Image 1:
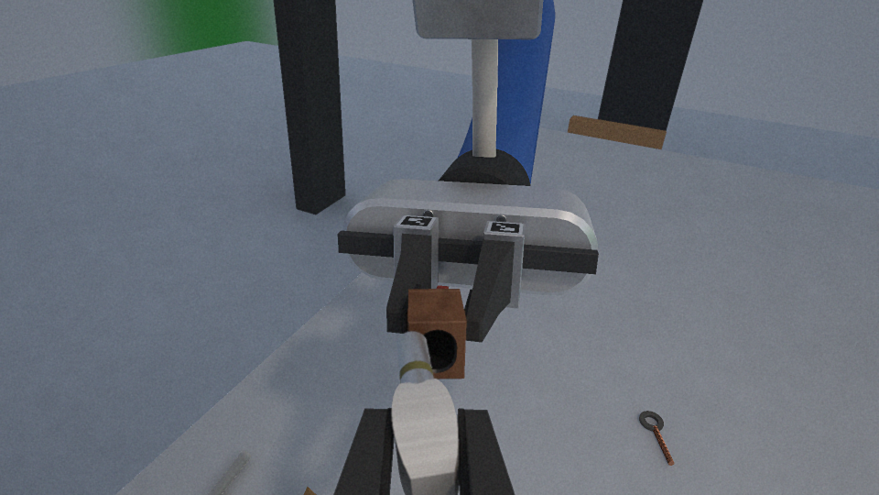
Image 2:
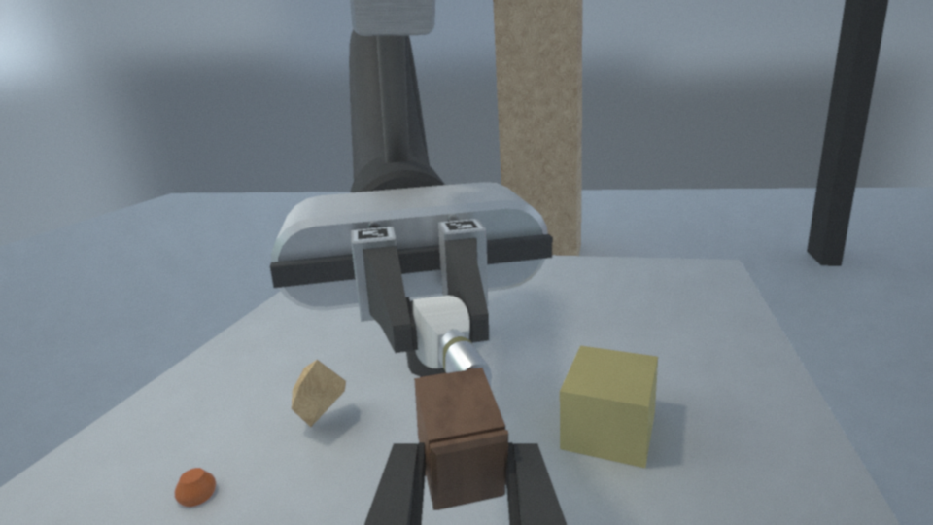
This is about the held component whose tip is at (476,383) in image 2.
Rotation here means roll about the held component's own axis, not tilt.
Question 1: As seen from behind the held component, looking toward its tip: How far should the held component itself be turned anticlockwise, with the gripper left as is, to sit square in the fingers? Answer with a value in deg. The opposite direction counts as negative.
-3.6
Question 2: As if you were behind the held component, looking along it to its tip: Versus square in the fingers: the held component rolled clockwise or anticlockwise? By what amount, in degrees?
anticlockwise, 3.6°
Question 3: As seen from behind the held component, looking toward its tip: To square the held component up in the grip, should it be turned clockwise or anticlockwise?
clockwise
